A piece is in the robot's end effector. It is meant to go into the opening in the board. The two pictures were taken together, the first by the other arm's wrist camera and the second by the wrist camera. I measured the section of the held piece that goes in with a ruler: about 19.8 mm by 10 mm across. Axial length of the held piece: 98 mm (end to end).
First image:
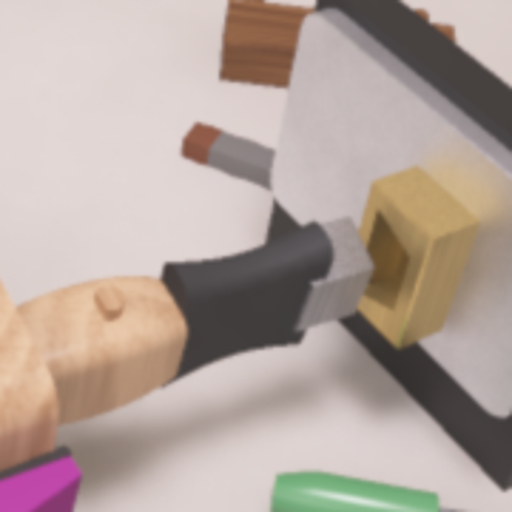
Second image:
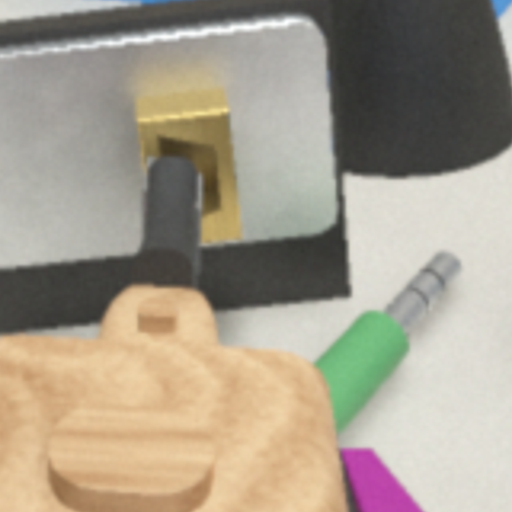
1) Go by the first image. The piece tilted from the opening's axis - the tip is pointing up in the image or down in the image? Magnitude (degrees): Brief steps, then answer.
Tip at (351, 271)
50 mm back along its center line: (106, 344)
If it were straight, that would be at (118, 360)
The difference has a component of 19.4 px up in the image
At about 5.93 px/mm, that's 19.4 / 5.93 = 3.3 mm
Its back end leans asin(3.3 / 50) = 4° that way, so its tip points down in the image
So: Down, 4°

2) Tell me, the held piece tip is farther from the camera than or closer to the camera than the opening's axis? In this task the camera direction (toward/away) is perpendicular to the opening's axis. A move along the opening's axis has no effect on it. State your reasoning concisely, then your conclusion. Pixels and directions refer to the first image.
The first image: tip at (351, 271), opening at (383, 267)
The second image: tip at (174, 203), opening at (190, 181)
Let g be the gap along the axis, d the offset away from the first image's camera, and s the offset downward in the first image
s ≈ -1.5 mm
In the first image it looks 5.6 mm out along the axis: 0.81 g + 0.58 d = 5.6
In the second image it looks -3.4 mm across the axis (right is positive): -0.61 d + 0.8 s = -3.4
Solving: g = 4.3 mm, d = 3.6 mm
So: Farther

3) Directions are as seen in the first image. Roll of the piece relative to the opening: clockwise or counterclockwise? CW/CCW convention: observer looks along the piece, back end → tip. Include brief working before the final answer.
Across its tip, its midline runs from (338, 252) to (365, 289)
Matched to the opening, that would run from (337, 254) to (365, 287)
So it's rolled about 7° clockwise
So: Clockwise

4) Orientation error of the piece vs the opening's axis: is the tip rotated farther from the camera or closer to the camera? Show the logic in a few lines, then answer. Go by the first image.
Tip at (351, 271)
50 mm back along its center line: (106, 344)
If it were straight, that would be at (118, 360)
The difference has a component of 6.9 px farther from the camera
At about 2.42 px/mm, that's 6.9 / 2.42 = 2.9 mm
Its back end leans asin(2.9 / 50) = 3° that way, so its tip points closer to the camera
So: Closer
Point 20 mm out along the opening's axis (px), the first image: (295, 301)
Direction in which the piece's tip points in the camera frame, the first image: [0.89, -0.27, 0.36]
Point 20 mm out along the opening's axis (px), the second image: (197, 236)
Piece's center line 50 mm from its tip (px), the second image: (157, 385)
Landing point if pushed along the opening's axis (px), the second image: (174, 192)
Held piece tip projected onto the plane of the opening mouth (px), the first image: (369, 264)

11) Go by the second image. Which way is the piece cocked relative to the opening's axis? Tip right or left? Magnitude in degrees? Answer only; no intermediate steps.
Right, 5°

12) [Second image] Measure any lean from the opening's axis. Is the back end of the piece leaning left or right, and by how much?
Left, 5°
